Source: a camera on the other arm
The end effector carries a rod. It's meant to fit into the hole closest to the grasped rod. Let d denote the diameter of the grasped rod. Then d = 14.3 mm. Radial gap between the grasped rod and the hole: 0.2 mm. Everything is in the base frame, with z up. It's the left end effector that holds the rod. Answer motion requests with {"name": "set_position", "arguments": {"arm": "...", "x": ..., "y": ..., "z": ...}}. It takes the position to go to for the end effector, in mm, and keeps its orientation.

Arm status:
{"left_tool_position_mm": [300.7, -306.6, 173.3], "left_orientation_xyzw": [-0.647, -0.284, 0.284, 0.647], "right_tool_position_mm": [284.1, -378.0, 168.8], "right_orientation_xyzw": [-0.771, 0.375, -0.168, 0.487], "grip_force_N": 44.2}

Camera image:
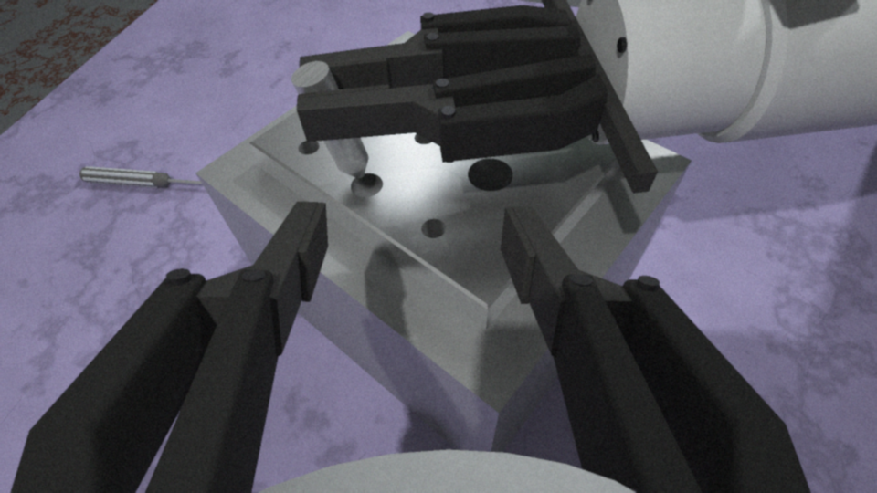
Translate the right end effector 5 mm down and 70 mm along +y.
{"name": "set_position", "arguments": {"arm": "right", "x": 284.1, "y": -308.0, "z": 163.8}}
